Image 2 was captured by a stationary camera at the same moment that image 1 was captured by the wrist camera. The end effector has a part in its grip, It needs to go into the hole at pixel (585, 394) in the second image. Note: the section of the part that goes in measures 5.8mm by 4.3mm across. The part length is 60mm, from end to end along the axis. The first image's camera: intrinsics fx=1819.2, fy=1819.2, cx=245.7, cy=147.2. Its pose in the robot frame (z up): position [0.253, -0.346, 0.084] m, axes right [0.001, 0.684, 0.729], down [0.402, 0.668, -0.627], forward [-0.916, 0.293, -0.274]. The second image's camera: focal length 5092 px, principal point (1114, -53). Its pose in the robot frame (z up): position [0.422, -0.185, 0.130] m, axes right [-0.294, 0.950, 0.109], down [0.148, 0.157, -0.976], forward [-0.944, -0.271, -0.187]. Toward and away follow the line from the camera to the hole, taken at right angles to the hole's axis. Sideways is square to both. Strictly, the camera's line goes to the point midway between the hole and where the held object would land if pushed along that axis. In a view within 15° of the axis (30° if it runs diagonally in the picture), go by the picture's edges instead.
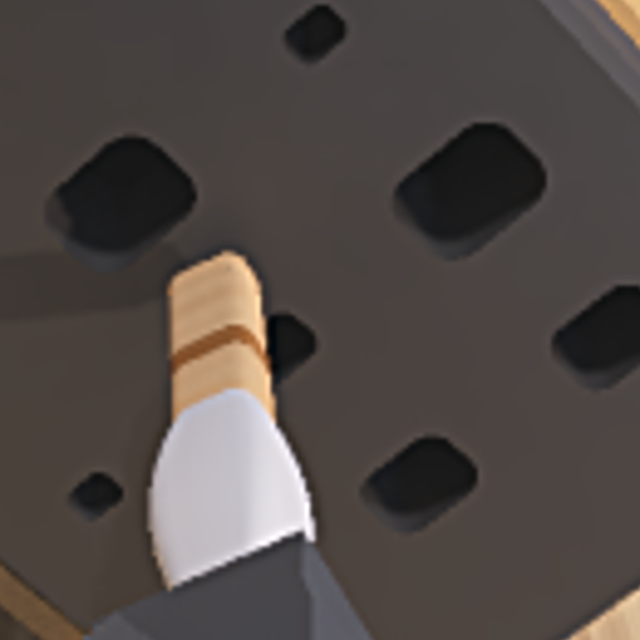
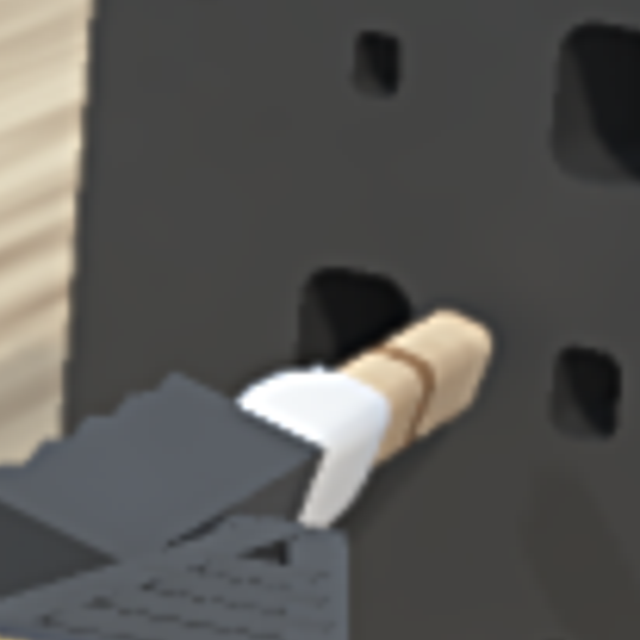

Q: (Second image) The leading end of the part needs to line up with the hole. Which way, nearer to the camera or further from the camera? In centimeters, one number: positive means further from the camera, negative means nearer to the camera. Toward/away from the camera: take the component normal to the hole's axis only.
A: -0.53
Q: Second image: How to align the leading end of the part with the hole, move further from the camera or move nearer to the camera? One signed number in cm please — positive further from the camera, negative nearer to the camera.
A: -0.53
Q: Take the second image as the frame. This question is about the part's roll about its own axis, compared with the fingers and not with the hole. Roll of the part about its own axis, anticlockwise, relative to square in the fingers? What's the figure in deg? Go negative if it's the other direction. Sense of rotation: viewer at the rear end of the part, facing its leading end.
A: -17.5
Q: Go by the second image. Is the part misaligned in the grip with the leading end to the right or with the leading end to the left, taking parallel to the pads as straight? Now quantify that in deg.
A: 3.4° left
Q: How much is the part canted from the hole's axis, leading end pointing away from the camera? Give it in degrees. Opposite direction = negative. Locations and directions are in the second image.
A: +3.3
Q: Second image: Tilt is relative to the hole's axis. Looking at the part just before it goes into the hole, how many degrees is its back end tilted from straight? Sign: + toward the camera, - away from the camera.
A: +3.3°
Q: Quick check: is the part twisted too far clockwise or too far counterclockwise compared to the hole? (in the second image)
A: clockwise
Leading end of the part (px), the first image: (213, 288)
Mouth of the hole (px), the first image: (274, 350)
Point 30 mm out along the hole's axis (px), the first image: (282, 617)
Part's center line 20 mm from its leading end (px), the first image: (226, 457)
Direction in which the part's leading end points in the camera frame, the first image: [-0.05, -0.43, 0.90]
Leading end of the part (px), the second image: (451, 361)
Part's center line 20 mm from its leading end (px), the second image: (326, 436)
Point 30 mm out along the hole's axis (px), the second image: (375, 518)
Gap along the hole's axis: 0.31 cm
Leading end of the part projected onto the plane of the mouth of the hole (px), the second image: (471, 349)
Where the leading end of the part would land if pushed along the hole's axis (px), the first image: (214, 267)
